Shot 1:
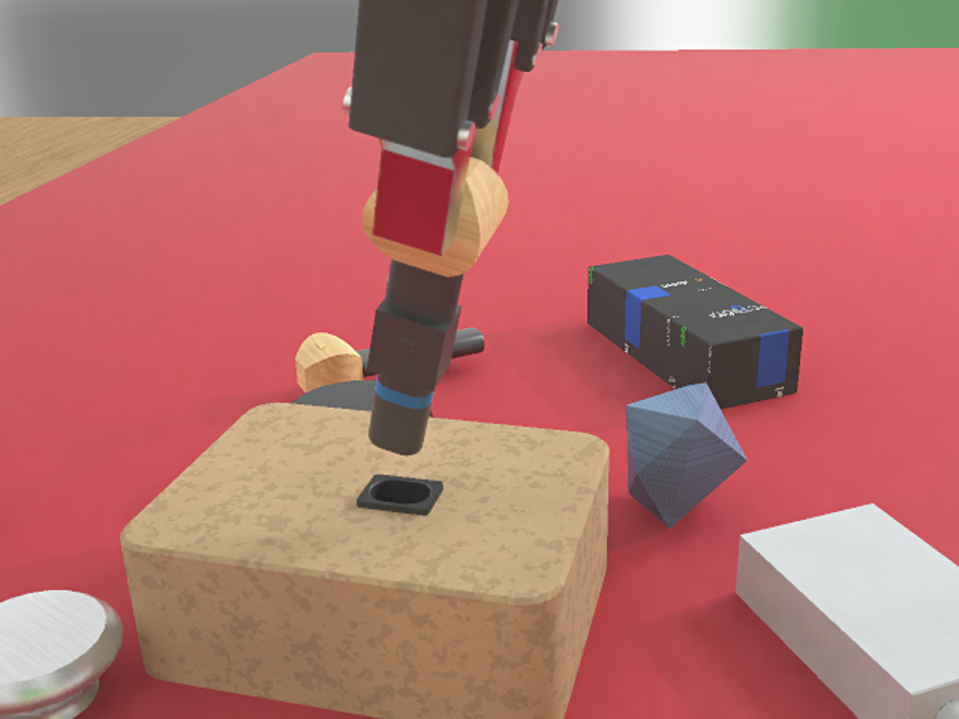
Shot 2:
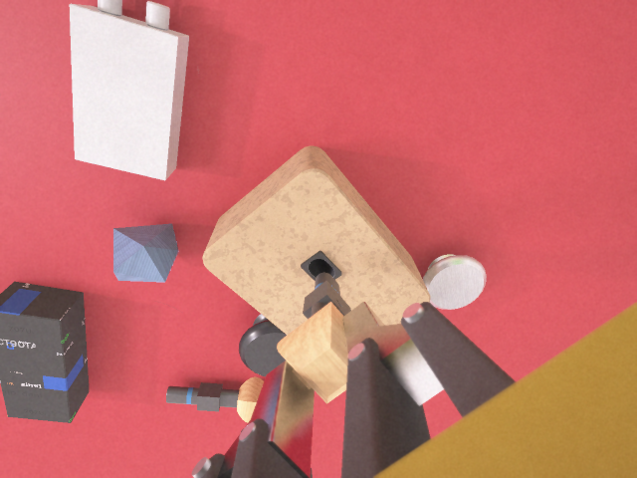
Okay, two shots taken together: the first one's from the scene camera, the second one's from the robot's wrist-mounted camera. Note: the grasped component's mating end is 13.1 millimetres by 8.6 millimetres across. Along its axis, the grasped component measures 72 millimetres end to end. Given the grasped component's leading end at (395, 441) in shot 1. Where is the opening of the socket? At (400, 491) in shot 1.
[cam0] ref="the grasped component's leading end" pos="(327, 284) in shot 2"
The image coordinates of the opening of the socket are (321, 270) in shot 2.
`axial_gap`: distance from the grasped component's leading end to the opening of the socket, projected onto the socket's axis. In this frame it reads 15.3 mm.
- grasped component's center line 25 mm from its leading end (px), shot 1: (411, 354)
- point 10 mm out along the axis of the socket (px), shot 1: (397, 454)
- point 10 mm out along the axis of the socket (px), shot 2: (322, 282)
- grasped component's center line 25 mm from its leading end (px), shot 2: (327, 305)
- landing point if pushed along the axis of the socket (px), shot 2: (325, 266)
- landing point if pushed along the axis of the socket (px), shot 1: (399, 498)
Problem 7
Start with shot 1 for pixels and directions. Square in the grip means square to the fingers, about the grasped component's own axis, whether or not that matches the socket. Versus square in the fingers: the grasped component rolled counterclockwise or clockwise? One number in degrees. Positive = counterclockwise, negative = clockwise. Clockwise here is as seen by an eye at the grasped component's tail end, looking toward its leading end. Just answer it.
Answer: 0
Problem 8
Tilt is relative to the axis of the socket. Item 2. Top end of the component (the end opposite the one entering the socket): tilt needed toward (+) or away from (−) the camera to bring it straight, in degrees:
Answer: -13°
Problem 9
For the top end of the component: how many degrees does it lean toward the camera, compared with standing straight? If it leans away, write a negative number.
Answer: +13°
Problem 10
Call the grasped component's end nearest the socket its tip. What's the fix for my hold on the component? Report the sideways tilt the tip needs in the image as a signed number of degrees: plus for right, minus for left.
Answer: 11°
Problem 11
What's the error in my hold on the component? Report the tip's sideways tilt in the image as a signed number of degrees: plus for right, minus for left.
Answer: -11°
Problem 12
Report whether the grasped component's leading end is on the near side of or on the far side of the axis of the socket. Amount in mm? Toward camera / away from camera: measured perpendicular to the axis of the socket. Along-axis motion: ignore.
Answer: 3.3 mm to the near side
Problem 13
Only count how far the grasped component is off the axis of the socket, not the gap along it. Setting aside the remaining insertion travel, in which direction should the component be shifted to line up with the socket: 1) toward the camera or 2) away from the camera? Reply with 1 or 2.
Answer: 2
